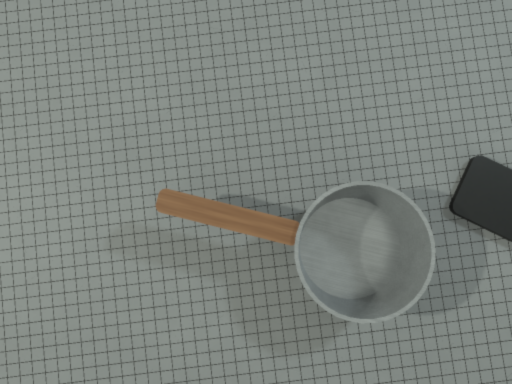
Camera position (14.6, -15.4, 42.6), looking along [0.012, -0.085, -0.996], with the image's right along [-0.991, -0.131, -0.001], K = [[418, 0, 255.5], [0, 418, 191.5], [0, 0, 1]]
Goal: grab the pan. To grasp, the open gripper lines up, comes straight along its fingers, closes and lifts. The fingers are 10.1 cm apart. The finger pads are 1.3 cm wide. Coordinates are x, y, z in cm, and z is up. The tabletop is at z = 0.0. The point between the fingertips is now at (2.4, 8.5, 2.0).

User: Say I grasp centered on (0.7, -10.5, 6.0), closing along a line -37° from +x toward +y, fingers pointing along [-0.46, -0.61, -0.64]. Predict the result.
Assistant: It swings in the fingers, since they grip too far from its center of mass.
